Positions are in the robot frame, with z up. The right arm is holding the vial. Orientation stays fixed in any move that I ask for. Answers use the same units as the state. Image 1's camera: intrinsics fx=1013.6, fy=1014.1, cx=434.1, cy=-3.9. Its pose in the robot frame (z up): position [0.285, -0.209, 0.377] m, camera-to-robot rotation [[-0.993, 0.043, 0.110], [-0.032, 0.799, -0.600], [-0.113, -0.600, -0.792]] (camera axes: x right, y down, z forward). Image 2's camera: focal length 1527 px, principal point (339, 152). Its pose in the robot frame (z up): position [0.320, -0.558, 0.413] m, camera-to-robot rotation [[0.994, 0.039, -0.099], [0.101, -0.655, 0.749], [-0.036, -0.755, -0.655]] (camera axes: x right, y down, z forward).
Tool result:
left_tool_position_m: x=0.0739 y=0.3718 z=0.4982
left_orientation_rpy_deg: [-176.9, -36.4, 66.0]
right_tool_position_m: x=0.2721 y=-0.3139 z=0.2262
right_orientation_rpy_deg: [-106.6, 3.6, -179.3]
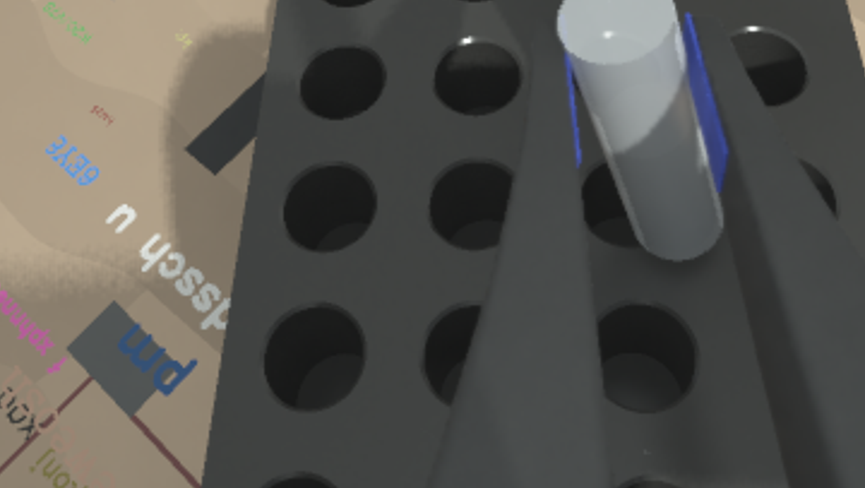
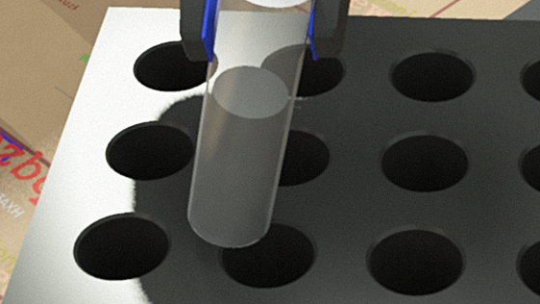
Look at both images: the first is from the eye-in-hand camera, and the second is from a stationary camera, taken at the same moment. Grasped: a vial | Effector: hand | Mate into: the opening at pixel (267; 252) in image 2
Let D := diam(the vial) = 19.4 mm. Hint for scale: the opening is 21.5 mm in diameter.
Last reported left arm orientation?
[-176.9, -36.4, 66.0]
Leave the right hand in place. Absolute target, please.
x=0.2721 y=-0.3139 z=0.2262
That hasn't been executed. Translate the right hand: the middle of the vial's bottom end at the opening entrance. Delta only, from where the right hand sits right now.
x=0.0100 y=-0.0069 z=-0.0036
